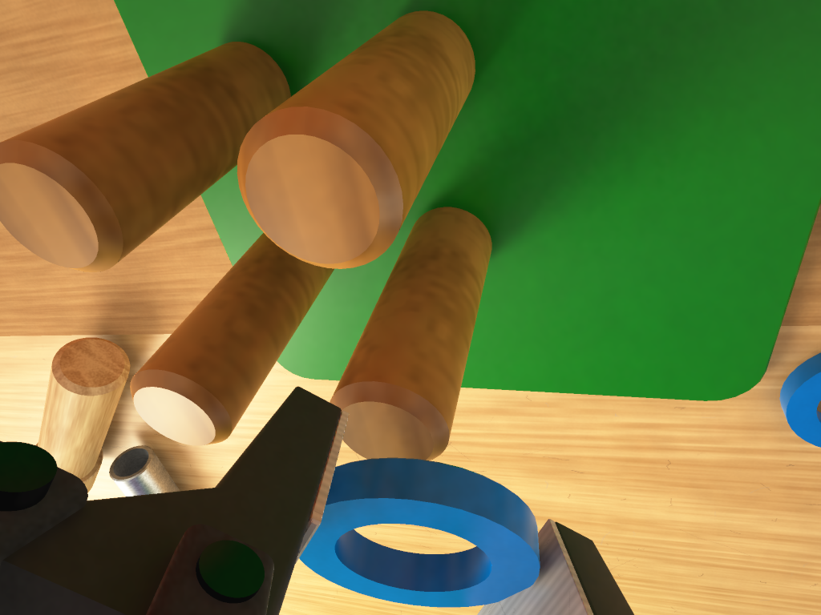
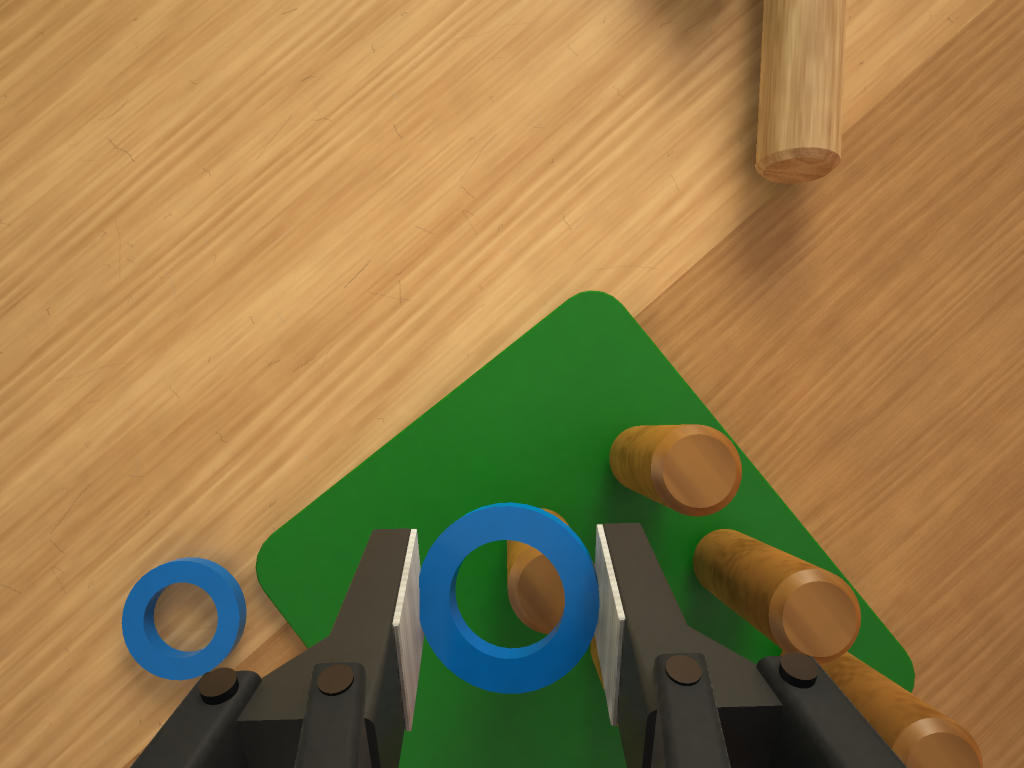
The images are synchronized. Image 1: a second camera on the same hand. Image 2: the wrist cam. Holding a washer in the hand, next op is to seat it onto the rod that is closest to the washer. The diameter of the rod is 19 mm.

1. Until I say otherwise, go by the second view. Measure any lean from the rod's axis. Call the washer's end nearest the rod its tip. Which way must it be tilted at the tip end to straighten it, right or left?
left
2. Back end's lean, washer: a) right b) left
b
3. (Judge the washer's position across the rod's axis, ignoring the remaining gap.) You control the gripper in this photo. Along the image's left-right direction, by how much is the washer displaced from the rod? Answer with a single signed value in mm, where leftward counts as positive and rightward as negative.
+9.1 mm
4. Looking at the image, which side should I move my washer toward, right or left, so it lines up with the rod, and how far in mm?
Right, 9.1 mm
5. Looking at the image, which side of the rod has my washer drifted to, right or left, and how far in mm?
Left, 9.1 mm
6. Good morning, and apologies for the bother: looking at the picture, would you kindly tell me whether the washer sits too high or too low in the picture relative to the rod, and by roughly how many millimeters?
Too high, by 1.9 mm
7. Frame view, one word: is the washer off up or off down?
up
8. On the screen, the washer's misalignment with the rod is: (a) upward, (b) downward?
(a) upward
